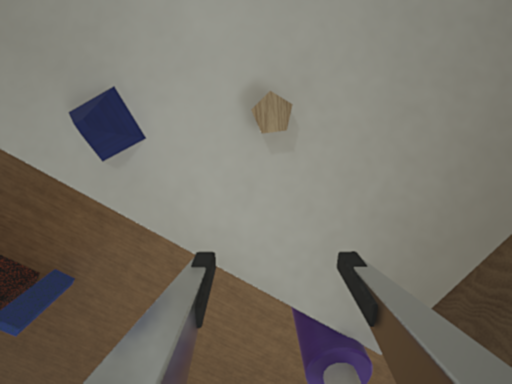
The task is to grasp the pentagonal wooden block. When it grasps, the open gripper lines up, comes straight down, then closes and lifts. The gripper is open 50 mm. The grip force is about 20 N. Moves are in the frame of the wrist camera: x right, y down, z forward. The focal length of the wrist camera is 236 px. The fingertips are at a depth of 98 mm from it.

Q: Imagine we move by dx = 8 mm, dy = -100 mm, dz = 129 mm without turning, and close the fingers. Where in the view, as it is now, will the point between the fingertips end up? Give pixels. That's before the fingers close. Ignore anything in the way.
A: (272, 116)

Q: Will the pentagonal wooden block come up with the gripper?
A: Yes.
